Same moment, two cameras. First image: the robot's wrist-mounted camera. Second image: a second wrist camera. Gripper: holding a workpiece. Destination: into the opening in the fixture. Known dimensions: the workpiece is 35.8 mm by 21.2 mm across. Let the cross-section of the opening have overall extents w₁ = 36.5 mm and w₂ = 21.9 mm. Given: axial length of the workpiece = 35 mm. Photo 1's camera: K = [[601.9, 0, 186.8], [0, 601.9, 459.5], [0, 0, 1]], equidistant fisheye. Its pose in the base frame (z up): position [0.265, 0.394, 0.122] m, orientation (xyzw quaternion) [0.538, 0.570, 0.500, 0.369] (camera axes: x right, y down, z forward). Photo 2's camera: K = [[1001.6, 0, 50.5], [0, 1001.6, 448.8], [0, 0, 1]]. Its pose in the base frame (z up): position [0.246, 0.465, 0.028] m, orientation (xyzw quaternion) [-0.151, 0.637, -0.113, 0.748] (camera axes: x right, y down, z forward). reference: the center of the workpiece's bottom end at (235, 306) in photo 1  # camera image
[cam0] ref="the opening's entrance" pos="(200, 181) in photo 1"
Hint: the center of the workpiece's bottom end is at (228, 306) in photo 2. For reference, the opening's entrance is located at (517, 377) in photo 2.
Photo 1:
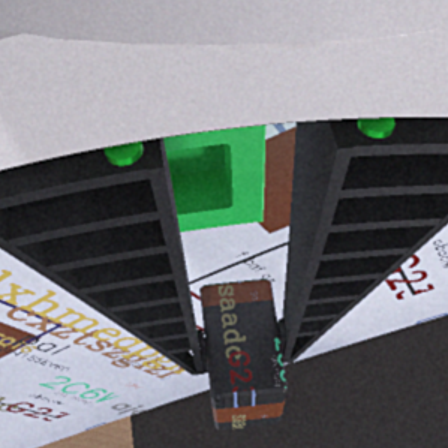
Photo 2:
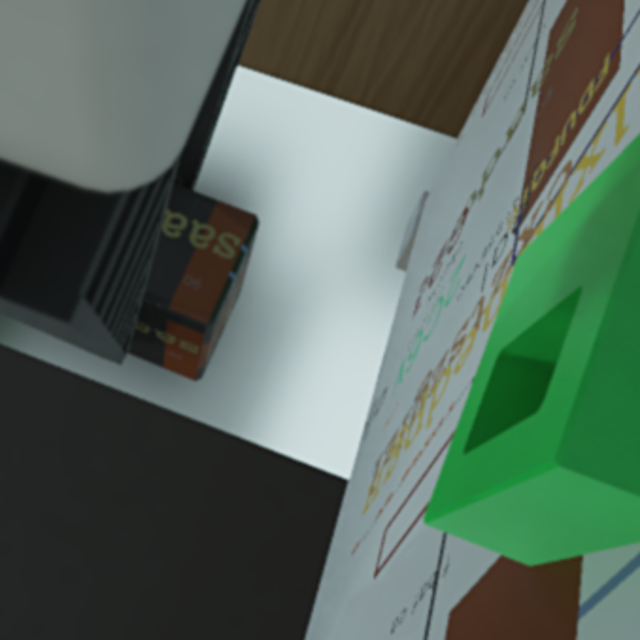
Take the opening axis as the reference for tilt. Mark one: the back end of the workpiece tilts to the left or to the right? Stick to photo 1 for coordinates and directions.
left
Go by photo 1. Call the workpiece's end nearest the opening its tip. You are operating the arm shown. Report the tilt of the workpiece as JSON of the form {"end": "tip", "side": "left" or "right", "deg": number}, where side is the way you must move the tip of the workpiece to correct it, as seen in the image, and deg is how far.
{"end": "tip", "side": "left", "deg": 1.9}
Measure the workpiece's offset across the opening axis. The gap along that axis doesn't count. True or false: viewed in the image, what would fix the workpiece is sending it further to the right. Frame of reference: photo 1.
False
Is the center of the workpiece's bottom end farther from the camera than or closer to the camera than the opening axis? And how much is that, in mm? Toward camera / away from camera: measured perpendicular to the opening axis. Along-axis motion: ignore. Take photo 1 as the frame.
4.3 mm farther
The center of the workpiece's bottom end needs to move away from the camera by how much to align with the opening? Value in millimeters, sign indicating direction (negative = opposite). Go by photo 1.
-4.3
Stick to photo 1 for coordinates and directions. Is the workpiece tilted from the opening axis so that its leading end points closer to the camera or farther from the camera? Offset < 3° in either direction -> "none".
none
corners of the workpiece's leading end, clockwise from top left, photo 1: (202, 284), (267, 278), (264, 326), (208, 331)
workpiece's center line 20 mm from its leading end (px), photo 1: (243, 365)
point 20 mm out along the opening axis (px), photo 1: (208, 226)
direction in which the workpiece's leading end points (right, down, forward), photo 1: [-0.09, -0.97, 0.21]
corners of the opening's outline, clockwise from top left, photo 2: (498, 351), (585, 281), (540, 410), (460, 457)
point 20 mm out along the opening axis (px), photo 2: (402, 335)
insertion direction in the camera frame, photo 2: [0.92, 0.37, -0.14]
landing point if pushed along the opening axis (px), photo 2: (500, 407)
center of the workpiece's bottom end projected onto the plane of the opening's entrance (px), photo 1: (214, 186)
